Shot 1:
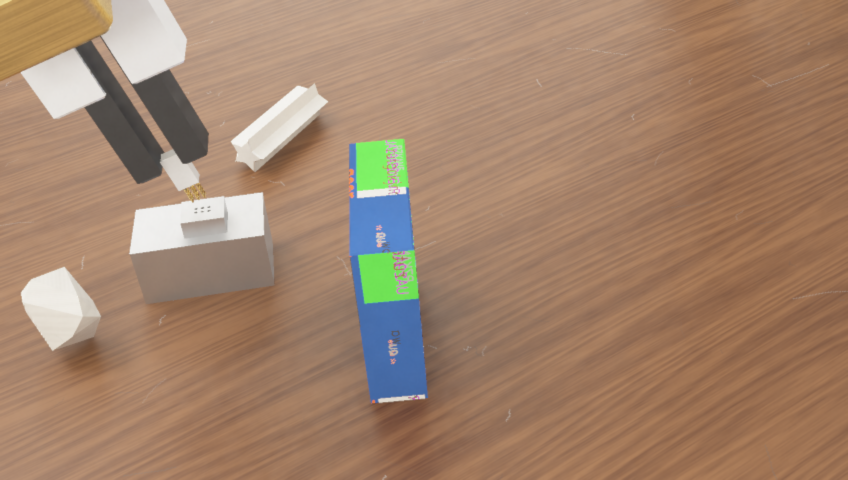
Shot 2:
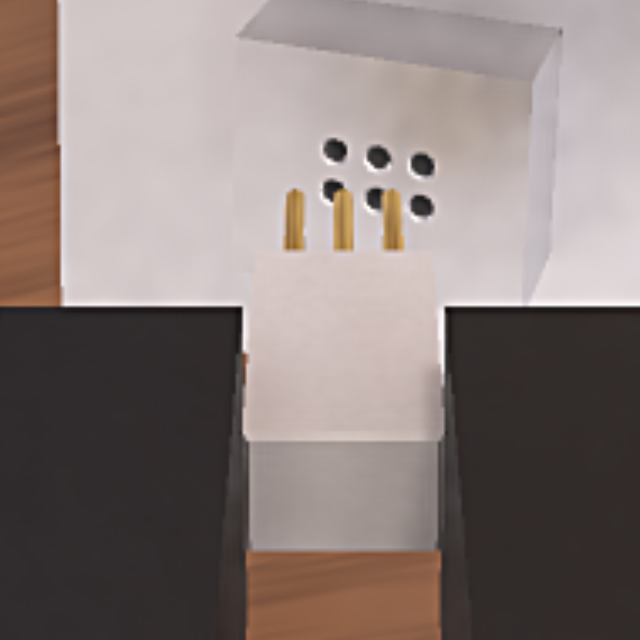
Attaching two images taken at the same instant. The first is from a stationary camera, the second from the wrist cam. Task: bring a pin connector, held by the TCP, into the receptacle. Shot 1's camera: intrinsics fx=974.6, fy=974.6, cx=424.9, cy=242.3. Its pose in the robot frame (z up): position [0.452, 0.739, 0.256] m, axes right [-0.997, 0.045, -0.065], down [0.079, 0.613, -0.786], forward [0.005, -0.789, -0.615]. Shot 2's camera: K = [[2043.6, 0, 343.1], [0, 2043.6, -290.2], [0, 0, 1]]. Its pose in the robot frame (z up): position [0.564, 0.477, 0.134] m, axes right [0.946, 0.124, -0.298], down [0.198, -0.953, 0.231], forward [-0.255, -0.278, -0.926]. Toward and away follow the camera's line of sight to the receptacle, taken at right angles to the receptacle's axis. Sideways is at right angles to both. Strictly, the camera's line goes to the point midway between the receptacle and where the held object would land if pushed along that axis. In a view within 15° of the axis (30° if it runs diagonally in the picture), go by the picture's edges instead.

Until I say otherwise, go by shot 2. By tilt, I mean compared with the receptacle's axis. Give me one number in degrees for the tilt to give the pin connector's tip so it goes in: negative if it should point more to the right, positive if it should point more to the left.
-16.7°
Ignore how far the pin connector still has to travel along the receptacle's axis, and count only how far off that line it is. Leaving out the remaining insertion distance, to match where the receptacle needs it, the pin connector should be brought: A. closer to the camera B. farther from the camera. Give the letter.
B
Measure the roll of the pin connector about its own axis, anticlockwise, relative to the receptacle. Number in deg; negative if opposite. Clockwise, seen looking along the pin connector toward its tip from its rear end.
0.9
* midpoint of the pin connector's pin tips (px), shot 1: [199, 197]
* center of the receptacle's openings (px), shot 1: [202, 209]
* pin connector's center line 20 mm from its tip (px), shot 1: [173, 158]
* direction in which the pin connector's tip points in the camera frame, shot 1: [0.36, 0.74, 0.57]
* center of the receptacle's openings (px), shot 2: [376, 179]
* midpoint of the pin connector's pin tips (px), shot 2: [343, 218]
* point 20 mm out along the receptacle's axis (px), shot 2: [255, 369]
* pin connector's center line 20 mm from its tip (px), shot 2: [343, 464]
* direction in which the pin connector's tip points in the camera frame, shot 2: [0.00, -0.30, 0.95]
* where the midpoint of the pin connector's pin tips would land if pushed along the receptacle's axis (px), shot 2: [376, 167]
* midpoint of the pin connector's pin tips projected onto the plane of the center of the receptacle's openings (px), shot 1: [202, 210]
